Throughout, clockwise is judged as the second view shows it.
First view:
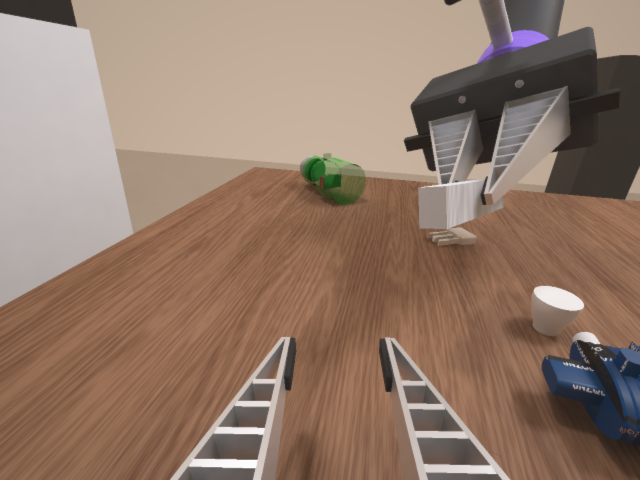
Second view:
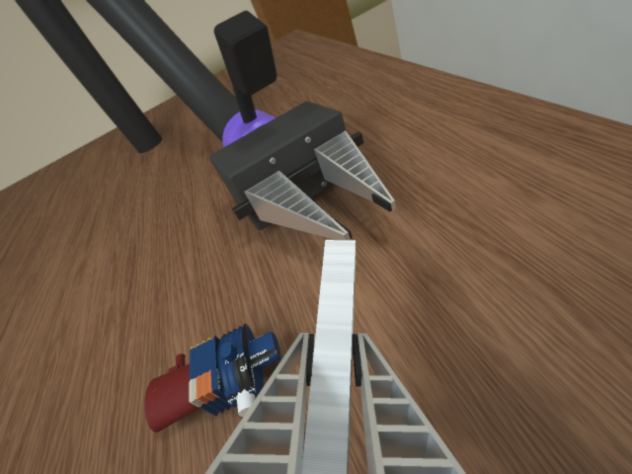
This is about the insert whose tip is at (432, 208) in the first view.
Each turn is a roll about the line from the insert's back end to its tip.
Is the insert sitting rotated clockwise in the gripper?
no
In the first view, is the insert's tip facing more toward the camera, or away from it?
toward
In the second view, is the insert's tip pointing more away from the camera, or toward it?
away
